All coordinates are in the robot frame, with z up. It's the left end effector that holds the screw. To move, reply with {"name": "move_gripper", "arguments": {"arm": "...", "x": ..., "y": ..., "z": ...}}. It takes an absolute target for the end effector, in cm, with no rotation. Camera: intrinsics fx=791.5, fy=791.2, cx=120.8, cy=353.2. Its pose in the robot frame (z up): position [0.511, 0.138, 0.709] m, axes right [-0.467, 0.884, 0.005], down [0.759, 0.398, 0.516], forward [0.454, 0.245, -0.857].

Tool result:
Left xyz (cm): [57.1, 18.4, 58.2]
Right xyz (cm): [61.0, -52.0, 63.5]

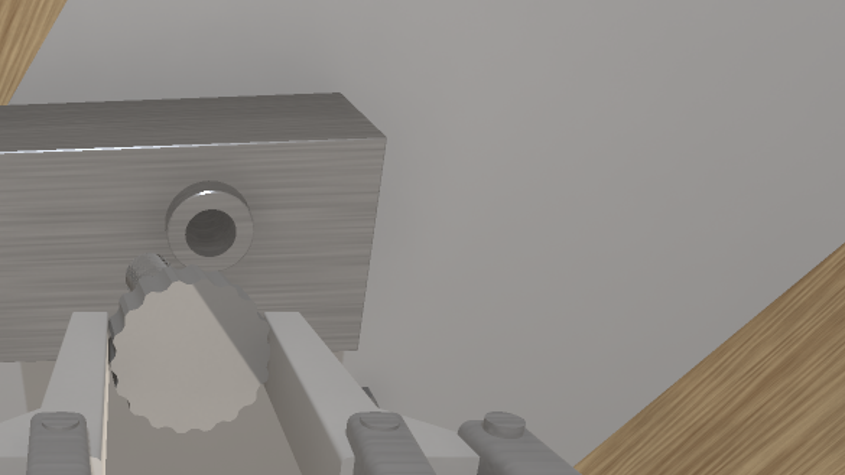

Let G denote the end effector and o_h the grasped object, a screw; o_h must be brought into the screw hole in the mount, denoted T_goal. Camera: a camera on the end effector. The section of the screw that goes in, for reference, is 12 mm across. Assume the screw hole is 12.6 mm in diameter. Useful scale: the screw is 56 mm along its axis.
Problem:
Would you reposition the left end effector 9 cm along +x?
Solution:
{"name": "move_gripper", "arguments": {"arm": "left", "x": 66.1, "y": 18.4, "z": 58.2}}

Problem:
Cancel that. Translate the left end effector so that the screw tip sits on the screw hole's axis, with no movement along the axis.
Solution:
{"name": "move_gripper", "arguments": {"arm": "left", "x": 55.8, "y": 19.4, "z": 58.2}}
